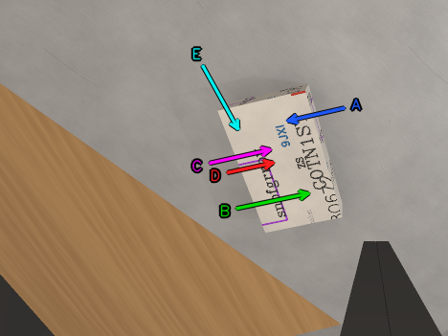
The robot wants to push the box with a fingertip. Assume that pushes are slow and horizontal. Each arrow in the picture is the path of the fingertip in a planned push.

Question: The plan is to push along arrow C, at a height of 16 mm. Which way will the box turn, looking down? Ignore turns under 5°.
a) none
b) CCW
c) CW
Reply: c
